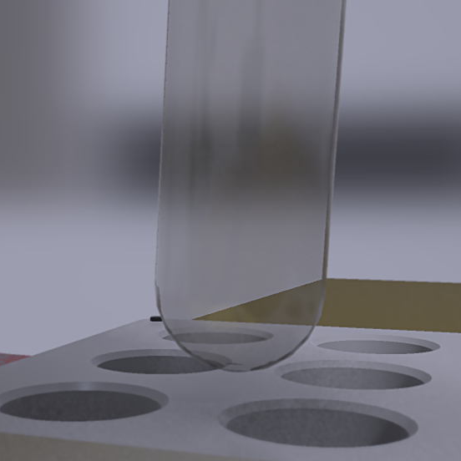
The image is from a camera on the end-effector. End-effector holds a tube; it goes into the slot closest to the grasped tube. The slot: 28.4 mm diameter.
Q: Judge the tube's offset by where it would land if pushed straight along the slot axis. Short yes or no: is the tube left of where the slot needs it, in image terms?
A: Yes

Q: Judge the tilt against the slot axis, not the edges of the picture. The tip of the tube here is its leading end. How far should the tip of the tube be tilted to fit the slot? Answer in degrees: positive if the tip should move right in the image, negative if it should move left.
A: +3°

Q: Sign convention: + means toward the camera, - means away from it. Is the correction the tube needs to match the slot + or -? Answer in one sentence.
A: The correction is +.

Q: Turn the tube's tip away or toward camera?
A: toward

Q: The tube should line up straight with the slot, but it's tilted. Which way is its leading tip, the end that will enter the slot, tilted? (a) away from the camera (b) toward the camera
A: a
